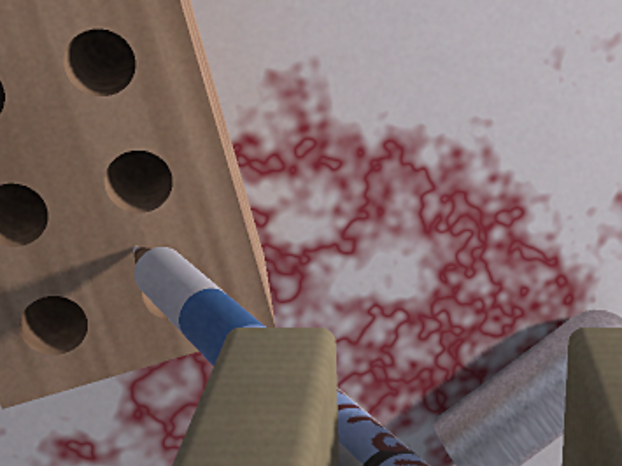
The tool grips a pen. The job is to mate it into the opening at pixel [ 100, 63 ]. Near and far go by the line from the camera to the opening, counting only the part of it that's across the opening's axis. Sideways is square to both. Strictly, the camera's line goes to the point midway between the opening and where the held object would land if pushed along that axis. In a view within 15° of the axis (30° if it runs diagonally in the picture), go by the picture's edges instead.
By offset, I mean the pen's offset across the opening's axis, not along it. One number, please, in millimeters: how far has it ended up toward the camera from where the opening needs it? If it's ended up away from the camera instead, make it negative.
-25.9 mm
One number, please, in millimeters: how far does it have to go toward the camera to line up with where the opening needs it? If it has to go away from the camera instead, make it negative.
+25.9 mm
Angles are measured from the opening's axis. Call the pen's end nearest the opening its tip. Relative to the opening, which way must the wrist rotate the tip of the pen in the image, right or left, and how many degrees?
Right, 18 degrees
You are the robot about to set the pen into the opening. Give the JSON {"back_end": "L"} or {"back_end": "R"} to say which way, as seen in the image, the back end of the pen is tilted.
{"back_end": "R"}
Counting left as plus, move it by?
13.5 mm
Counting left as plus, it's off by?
-13.5 mm
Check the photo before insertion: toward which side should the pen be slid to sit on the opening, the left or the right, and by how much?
The left, 13.5 mm
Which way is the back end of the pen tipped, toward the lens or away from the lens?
Toward the lens
